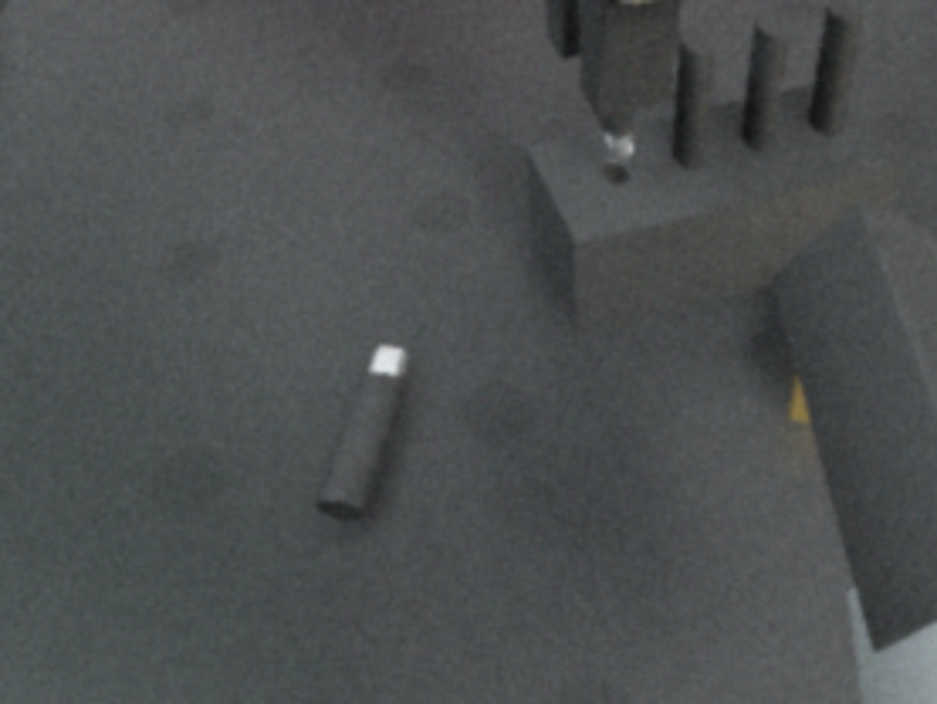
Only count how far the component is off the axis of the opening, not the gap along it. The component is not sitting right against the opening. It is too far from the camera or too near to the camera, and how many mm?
Too near to the camera, by 3.5 mm.
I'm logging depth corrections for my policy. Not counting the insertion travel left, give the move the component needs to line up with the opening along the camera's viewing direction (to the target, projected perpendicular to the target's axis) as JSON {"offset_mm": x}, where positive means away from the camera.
{"offset_mm": 3.5}
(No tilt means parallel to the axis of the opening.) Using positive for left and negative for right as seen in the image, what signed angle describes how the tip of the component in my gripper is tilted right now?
-9°
